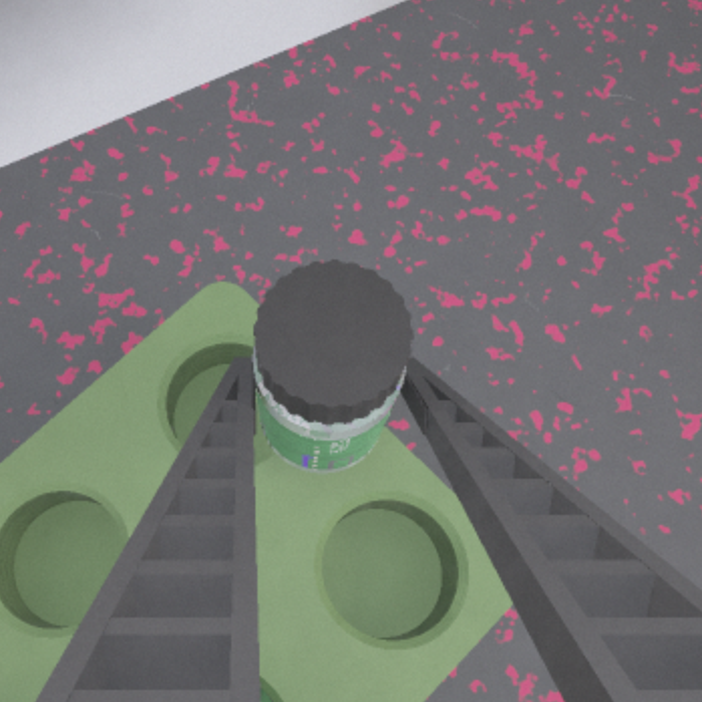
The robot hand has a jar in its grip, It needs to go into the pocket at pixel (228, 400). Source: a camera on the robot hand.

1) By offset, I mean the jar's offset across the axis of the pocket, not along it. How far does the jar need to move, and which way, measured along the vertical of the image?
4.3 mm toward the top

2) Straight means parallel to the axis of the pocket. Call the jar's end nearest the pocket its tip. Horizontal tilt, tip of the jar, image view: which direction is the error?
Right

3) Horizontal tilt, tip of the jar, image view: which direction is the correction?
Left

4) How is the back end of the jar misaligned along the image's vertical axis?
Tilted up

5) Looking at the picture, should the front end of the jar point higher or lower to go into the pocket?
higher

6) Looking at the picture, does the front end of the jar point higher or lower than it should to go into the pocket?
lower

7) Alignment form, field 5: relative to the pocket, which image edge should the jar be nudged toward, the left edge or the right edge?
Left edge

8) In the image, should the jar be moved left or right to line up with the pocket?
Left

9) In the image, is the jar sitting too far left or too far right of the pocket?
Right
